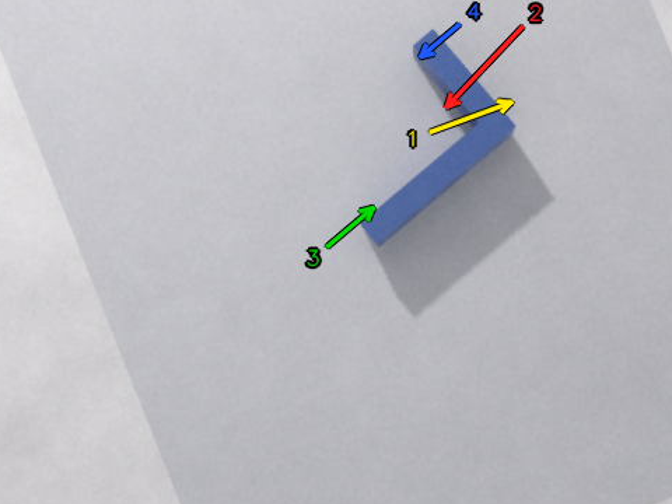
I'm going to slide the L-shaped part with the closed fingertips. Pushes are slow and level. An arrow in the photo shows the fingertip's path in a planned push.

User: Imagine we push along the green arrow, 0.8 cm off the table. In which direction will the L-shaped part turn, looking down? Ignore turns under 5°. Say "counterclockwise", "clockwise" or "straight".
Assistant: straight
